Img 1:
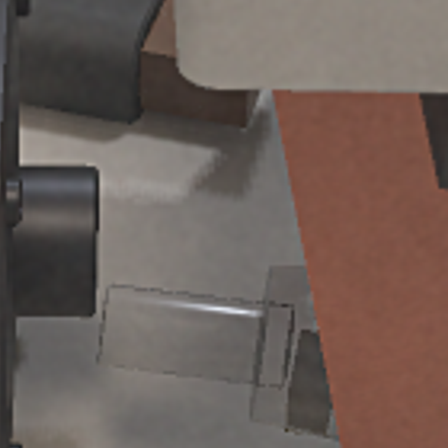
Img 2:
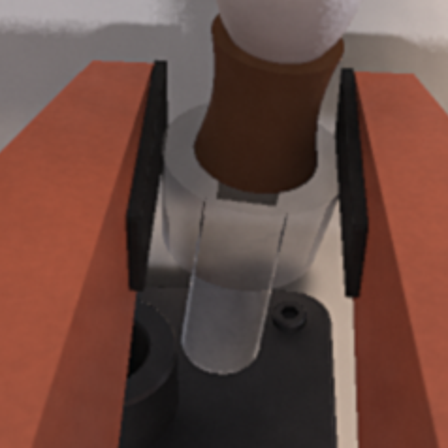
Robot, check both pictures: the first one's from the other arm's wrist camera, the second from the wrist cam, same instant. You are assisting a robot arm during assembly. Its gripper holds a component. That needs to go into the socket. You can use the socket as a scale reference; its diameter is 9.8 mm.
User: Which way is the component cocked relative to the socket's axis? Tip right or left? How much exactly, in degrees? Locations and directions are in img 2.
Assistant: 7° left

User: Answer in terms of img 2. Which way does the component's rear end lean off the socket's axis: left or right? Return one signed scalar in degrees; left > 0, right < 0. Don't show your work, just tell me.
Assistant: -7

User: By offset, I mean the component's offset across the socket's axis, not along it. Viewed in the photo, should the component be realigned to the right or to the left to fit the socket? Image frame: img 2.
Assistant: Left

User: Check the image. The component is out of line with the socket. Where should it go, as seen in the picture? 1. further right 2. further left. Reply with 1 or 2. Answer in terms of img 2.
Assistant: 2

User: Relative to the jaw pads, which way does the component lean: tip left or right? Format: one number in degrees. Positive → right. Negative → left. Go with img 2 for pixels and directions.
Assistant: -7

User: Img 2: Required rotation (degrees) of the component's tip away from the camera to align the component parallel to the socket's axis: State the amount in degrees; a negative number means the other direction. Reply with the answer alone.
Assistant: 1
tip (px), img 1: (102, 324)
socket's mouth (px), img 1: (96, 242)
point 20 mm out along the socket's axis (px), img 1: (279, 245)
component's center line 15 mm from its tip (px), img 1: (246, 341)
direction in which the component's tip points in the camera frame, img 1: [-0.99, -0.13, 0.05]
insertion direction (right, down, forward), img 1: [-1.00, -0.02, 0.00]
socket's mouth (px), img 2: (103, 347)
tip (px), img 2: (219, 344)
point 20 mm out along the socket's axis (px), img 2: (93, 213)
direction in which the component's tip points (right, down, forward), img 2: [-0.18, 0.83, 0.53]
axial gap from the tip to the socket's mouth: 0.6 mm
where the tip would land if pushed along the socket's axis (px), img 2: (219, 348)
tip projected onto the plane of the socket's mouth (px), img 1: (96, 324)

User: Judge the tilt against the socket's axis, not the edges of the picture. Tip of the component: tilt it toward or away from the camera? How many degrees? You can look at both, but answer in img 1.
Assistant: Toward, 4°

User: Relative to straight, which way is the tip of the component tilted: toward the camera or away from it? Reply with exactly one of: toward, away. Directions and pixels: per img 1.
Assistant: away
